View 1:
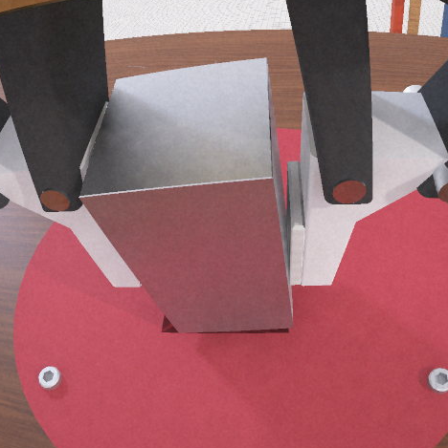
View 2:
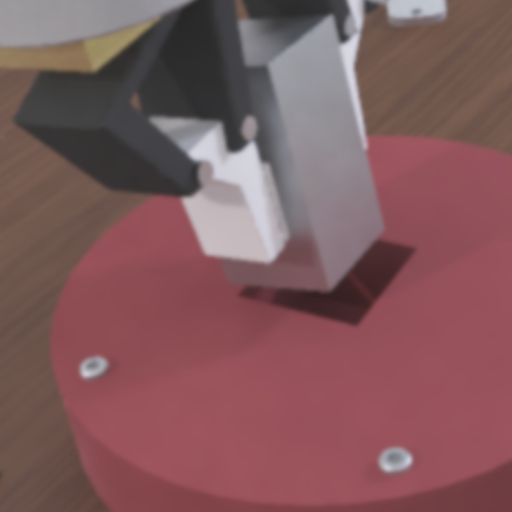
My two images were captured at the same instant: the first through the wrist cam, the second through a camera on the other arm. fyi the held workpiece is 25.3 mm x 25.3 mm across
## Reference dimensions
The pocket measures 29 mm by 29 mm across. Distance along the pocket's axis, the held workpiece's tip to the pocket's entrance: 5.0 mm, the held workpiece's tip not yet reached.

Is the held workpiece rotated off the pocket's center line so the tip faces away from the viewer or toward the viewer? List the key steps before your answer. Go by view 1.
If it were straight, the held workpiece would be seen about 38° from end-on
It's seen about 29° from end-on
Its rear end leans 38 - 29 = 9° toward the viewer, so its tip points away from the viewer
Answer: Away
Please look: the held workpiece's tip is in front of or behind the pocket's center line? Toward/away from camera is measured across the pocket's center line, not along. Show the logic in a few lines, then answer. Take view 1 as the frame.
View 1: tip at (235, 279), pocket at (228, 281)
View 2: tip at (307, 256), pocket at (328, 271)
Let g be the gap along the axis, d the offset away from view 1's camera, and s the offset to the right in view 1
s ≈ 1.9 mm
In view 1 it looks 0.2 mm out along the axis: 0.61 g + 0.79 d - 0.01 s = 0.2
In view 2 it looks 3.8 mm out along the axis: 0.81 g - 0.22 d - 0.55 s = 3.8
Solving: g = 5.0 mm, d = -3.6 mm
Answer: In front
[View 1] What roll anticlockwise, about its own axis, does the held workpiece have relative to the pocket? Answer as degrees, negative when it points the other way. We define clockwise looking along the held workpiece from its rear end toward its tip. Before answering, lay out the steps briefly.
Across its tip, its midline runs from (182, 282) to (291, 276)
Matched to the pocket, that would run from (182, 281) to (291, 277)
So it's rolled about 1° anticlockwise
Answer: +1
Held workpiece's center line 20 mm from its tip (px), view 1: (219, 232)
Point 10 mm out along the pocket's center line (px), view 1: (223, 255)
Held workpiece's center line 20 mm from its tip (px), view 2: (284, 173)
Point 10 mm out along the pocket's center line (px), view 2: (323, 234)
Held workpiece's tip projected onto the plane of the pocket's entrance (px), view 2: (309, 275)
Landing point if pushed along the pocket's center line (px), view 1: (237, 292)
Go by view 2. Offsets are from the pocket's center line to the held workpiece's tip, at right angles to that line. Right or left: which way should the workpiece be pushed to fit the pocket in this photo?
It should be pushed to the right.
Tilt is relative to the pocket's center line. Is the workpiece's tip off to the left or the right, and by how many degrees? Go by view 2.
The right, 7°
